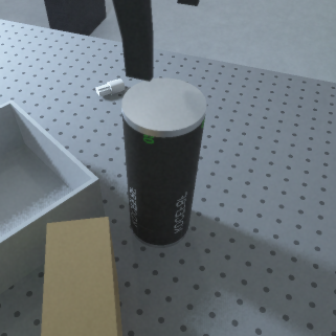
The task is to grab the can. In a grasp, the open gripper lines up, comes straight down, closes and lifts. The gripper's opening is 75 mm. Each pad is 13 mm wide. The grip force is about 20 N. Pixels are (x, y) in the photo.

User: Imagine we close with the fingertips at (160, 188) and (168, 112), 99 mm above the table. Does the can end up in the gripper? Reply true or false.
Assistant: true
